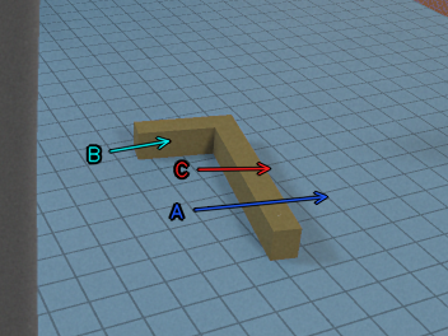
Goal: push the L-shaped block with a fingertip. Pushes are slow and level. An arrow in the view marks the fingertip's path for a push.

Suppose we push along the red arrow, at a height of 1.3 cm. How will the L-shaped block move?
It slides, and turns counterclockwise by about 15° (seen from above).
